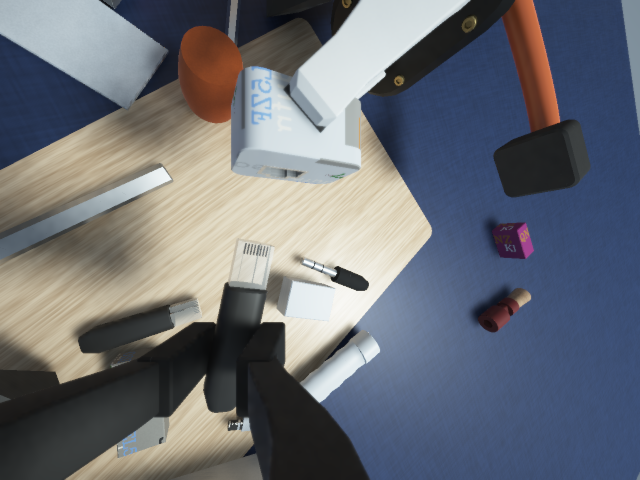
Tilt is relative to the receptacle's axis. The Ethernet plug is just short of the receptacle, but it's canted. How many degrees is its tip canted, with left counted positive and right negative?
-11.6°
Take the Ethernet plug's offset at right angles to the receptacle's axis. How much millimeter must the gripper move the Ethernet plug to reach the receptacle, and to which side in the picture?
9 mm to the right
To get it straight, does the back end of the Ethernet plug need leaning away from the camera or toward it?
Toward the camera
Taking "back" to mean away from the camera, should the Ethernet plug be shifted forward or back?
forward
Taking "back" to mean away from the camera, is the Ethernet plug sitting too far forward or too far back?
too far back
